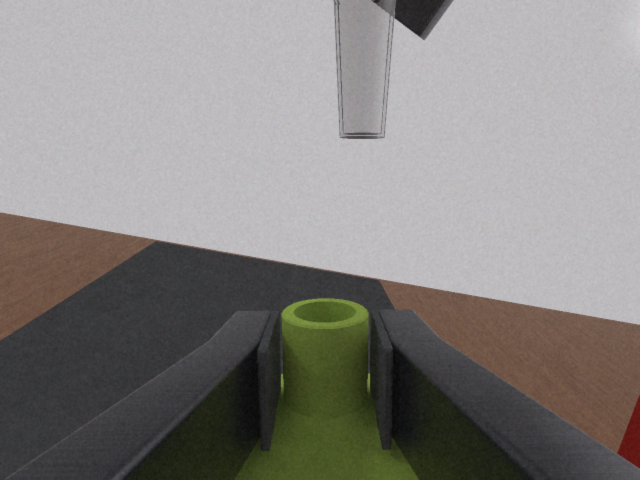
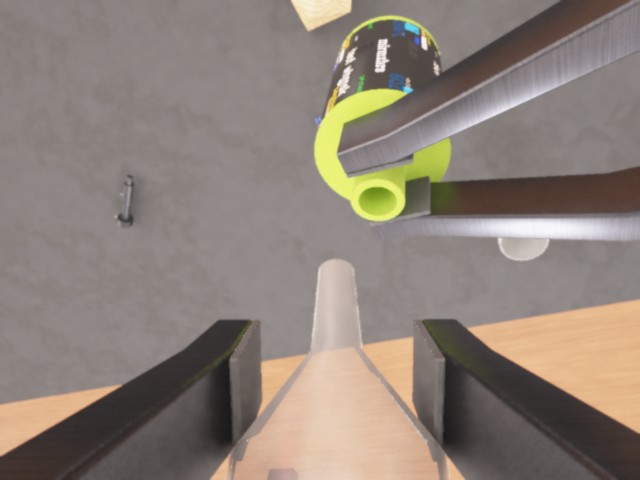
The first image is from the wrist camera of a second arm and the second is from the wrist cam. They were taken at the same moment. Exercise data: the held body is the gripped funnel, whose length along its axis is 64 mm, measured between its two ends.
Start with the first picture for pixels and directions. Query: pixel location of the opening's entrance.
[325, 311]
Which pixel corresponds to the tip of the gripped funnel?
[362, 137]
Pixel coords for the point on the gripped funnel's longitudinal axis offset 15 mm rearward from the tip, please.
[363, 67]
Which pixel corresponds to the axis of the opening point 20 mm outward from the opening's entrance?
[324, 224]
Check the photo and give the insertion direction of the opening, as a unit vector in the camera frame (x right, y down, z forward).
[0.01, 0.98, 0.17]
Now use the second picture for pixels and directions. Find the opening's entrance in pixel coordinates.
[377, 201]
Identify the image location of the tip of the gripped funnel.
[336, 271]
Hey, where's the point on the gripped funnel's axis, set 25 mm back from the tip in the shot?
[336, 343]
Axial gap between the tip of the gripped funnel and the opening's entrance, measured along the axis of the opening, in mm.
39 mm
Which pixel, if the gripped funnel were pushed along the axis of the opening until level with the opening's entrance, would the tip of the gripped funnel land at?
[349, 188]
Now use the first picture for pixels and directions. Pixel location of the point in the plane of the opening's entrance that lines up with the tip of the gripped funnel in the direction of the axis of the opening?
[360, 300]
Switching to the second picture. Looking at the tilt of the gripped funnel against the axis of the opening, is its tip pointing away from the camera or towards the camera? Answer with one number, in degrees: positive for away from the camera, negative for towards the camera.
3
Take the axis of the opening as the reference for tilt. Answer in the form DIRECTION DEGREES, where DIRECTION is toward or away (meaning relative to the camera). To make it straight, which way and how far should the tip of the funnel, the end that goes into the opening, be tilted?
toward 3
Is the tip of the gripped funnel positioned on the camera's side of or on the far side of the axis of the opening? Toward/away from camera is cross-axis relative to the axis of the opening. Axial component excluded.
Camera's side
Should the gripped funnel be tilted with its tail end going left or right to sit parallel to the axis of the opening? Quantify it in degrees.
7 degrees left
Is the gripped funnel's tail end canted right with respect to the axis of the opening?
Yes
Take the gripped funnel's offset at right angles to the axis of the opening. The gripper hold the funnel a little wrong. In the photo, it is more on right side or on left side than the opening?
Left side
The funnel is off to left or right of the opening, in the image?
Left
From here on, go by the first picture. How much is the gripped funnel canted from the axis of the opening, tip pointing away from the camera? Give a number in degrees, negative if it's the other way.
7
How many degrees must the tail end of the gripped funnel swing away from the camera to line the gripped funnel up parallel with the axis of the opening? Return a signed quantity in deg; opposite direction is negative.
7
